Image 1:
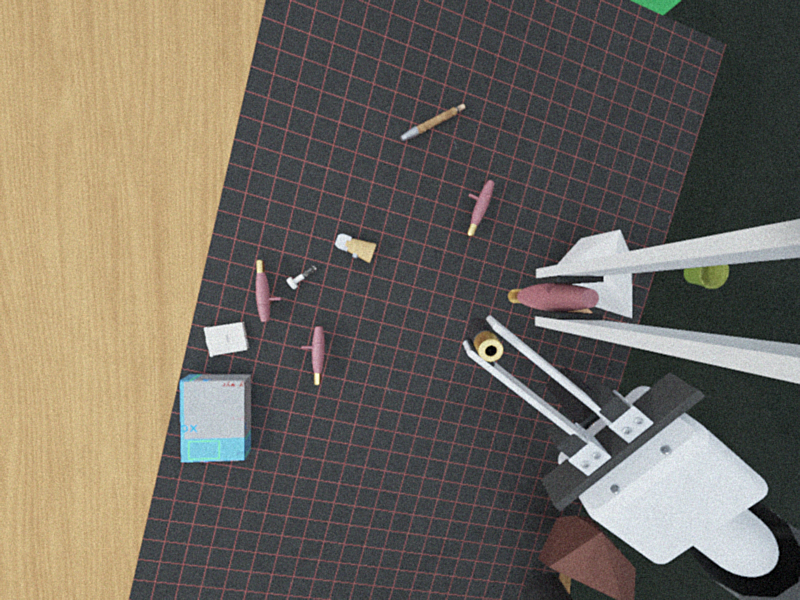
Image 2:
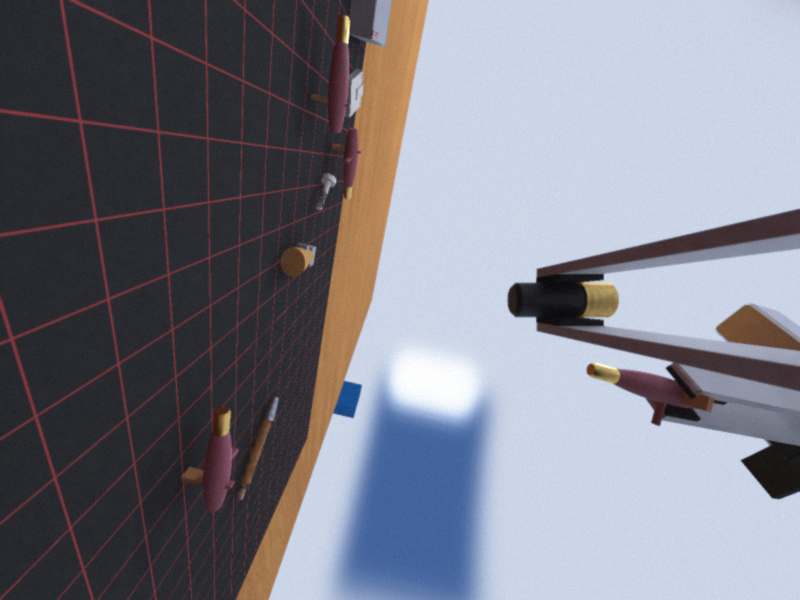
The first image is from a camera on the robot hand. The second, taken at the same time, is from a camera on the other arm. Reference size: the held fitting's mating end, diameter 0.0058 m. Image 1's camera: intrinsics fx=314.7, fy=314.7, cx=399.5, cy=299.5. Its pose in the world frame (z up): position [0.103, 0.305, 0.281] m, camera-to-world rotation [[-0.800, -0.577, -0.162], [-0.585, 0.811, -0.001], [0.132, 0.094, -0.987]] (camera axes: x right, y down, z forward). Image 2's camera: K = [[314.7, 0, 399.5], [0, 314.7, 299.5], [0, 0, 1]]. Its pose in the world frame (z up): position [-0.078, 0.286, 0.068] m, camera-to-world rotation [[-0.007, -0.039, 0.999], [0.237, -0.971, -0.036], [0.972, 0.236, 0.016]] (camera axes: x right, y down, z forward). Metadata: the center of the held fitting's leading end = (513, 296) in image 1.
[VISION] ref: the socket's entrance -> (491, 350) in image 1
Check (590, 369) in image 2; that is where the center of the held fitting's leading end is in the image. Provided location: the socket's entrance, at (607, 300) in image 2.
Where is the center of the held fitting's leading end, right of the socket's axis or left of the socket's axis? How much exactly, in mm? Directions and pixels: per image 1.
Right, 7.2 mm

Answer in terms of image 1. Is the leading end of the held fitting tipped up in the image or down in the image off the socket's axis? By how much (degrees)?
Down, 15°

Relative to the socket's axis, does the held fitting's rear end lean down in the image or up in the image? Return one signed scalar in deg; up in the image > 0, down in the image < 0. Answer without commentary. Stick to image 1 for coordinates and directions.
15

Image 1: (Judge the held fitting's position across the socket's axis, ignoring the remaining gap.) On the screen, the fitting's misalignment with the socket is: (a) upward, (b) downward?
(a) upward

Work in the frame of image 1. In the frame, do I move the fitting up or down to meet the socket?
down

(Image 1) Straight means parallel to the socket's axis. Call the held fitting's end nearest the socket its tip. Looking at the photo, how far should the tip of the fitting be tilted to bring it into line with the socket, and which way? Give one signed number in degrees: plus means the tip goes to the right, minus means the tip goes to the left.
7°
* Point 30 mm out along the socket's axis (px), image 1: (511, 384)
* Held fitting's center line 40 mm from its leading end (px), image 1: (570, 297)
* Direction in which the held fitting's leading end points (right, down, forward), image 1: [-0.11, -0.03, 0.99]
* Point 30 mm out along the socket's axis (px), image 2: (695, 300)
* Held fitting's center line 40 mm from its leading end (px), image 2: (684, 395)
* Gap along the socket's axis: 1.6 mm
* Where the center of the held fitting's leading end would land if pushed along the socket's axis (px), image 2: (586, 369)
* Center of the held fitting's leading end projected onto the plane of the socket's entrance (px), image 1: (511, 295)

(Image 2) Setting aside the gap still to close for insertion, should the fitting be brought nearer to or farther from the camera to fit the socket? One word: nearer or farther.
nearer

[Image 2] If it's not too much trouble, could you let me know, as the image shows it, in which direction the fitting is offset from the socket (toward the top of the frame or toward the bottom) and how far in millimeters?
Toward the bottom of the frame, 24.8 mm

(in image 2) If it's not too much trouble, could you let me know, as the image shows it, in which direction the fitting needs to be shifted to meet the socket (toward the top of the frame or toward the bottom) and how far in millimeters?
Toward the top of the frame, 24.8 mm
